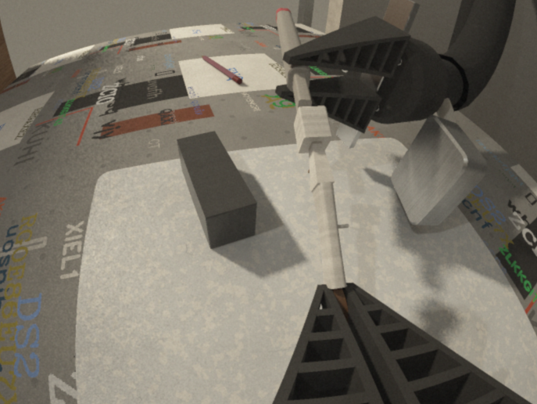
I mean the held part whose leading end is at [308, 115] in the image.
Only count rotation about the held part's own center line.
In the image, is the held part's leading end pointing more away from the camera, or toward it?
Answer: Away
